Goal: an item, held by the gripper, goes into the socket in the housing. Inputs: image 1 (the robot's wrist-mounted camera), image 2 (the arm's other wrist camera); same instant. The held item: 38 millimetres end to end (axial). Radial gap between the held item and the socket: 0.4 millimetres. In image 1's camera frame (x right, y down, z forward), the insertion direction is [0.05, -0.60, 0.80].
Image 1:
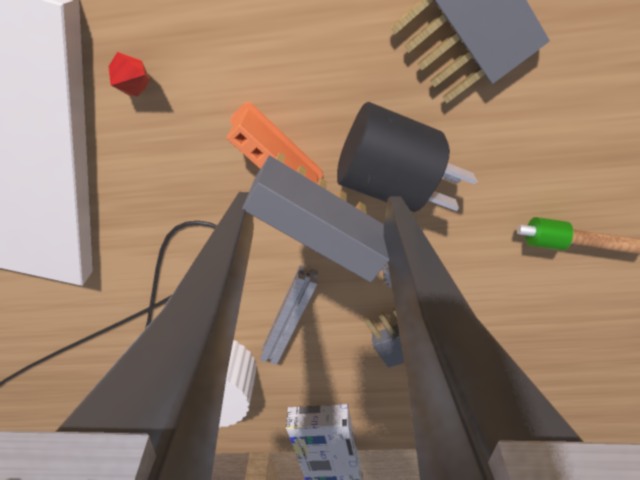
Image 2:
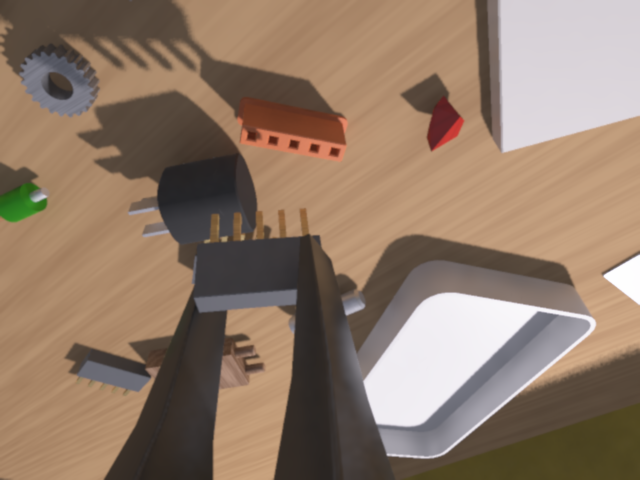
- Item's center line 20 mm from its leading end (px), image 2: (260, 256)
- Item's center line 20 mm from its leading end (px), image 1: (319, 207)
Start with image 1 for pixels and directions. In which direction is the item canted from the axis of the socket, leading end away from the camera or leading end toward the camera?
Away
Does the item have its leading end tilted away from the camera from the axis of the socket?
Yes
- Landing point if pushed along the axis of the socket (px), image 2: (261, 179)
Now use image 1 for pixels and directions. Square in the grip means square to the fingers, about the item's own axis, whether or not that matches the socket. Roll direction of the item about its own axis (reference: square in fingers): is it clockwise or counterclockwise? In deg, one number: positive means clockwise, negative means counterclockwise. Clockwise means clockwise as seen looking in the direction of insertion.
31
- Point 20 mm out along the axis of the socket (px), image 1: (265, 195)
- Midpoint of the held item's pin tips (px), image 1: (321, 182)
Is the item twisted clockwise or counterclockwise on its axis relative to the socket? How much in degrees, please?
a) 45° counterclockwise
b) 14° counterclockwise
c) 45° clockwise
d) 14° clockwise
b
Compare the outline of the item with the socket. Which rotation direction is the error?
Counterclockwise
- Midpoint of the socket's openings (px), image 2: (293, 144)
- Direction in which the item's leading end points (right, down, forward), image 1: [0.03, -0.49, 0.87]
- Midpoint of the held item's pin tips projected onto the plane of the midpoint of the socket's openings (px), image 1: (324, 154)
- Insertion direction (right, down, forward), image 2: [-0.06, -0.69, 0.72]
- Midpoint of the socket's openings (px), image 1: (272, 168)
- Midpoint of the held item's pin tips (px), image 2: (259, 213)
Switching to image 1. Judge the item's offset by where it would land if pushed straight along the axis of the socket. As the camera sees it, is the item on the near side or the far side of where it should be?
the near side
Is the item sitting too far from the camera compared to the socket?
No
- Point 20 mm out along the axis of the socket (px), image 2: (294, 175)
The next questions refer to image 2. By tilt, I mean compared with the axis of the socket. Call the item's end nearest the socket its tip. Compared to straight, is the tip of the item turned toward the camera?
Yes
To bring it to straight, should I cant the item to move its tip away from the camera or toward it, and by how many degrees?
Tip away from the camera, 6°
